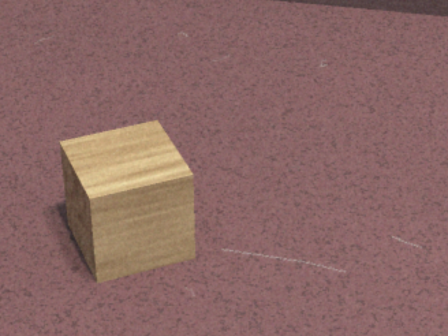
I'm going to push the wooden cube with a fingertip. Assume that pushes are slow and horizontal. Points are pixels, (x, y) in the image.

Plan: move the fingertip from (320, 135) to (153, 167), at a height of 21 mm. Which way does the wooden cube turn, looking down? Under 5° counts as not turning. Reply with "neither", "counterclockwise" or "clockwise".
neither
